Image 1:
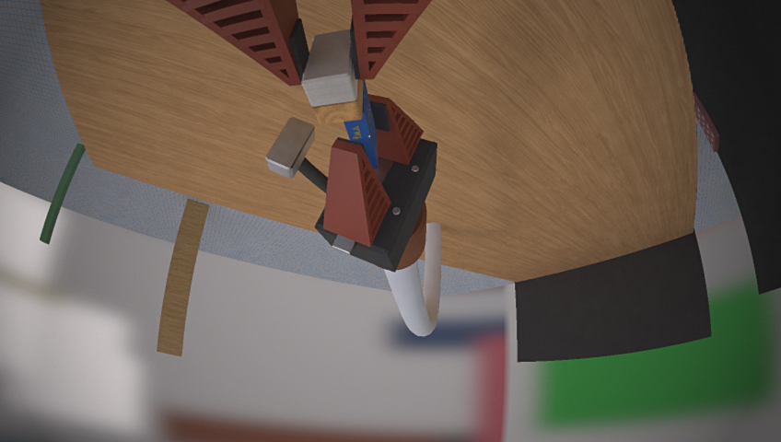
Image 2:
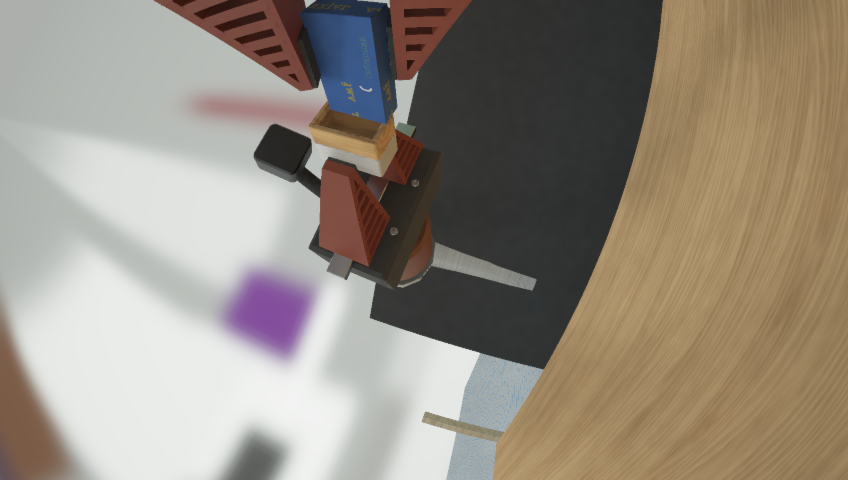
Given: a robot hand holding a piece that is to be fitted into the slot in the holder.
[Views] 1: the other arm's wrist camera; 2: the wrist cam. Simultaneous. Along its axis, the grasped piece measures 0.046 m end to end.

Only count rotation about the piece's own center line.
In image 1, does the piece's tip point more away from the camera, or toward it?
toward
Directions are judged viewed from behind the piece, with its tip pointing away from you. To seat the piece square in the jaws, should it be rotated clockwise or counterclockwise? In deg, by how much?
counterclockwise, 26°
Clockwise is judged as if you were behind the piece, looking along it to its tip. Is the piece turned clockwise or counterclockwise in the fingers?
clockwise
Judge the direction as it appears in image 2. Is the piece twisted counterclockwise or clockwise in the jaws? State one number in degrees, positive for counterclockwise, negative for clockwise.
-26
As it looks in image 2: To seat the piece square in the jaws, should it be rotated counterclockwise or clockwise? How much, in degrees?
counterclockwise, 26°
